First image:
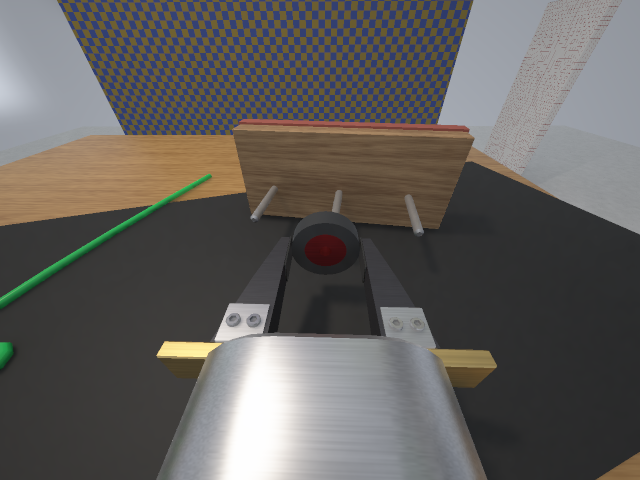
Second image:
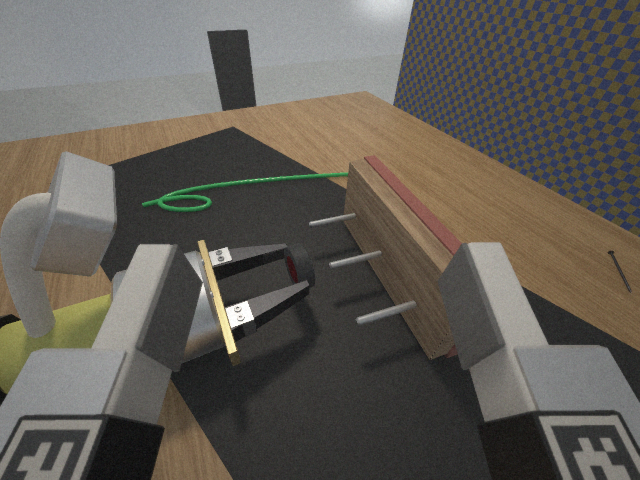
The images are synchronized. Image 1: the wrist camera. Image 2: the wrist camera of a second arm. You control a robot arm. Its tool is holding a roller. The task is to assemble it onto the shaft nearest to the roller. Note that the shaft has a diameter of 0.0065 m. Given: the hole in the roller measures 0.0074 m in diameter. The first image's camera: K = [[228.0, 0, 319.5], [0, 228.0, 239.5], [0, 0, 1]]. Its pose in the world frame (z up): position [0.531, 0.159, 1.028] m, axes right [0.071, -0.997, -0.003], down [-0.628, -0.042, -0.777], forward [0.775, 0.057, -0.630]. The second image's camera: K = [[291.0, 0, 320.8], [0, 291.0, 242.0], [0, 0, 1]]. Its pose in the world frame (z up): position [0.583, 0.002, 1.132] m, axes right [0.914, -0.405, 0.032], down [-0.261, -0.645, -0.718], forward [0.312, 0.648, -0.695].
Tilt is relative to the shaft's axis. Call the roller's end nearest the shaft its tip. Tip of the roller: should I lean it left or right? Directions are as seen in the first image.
Right.

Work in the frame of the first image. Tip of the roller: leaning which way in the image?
Left

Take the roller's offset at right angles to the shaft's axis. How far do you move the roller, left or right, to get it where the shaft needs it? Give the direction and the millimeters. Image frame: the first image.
3.4 mm right

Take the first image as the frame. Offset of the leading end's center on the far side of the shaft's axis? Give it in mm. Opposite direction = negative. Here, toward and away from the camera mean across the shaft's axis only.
-5.9

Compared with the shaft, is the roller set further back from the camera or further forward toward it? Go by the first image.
Further forward
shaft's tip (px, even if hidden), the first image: [333, 226]
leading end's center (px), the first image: [325, 237]
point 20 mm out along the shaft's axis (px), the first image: [329, 244]
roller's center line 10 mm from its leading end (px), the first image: [325, 247]
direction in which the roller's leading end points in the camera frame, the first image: [0.03, -0.62, 0.78]
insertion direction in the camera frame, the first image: [0.15, -0.62, 0.77]
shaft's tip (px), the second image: [329, 266]
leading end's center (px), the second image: [305, 265]
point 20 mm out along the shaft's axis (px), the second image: [308, 271]
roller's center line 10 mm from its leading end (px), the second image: [295, 268]
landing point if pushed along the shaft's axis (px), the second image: [328, 259]
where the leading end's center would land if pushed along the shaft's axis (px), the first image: [329, 219]

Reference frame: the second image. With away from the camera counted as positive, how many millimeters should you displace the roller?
3.1 mm

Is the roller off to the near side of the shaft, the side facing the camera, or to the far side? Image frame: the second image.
near
